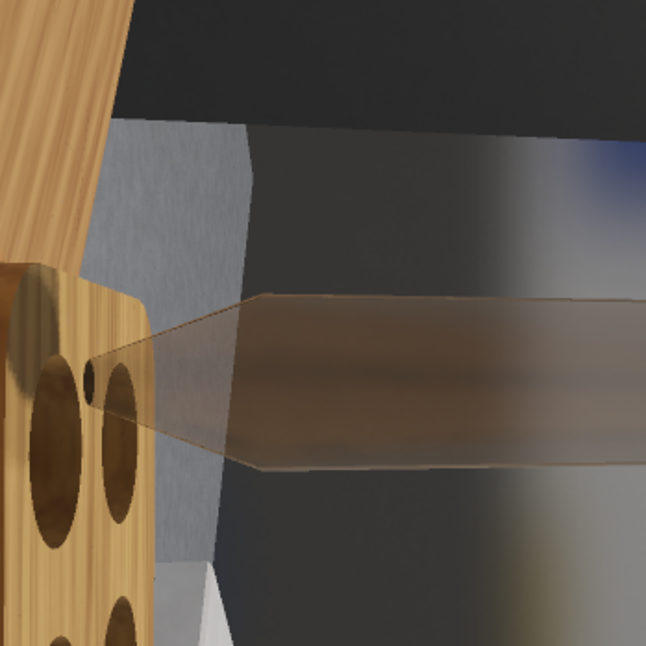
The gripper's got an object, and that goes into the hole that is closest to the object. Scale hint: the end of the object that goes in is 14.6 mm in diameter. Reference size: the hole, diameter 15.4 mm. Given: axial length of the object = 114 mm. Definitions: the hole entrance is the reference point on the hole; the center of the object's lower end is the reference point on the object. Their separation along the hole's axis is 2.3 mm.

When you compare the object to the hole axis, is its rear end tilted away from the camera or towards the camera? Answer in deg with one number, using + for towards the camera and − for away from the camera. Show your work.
If it were straight, the object would be seen about 77° from end-on
It's seen about 77° from end-on
Its rear end leans 77 - 77 = 0°
=> 0

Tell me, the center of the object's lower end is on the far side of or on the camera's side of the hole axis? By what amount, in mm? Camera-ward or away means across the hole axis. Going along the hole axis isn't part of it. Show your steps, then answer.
Tip at [88, 382], hole at [57, 451]
Gap along the axis ≈ 2.3 mm
Pushed straight in, it lands at [57, 382]
Its miss has a component of 0.5 px towards the camera
Scale that way ≈ 3.42 px/mm
Offset = 0.5 / 3.42 = 0.1 mm
=> camera's side, 0.1 mm

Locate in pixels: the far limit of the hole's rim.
[82, 448]

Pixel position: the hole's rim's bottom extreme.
[56, 548]

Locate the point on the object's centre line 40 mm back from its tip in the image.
[590, 382]

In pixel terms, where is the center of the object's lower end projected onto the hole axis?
[88, 451]
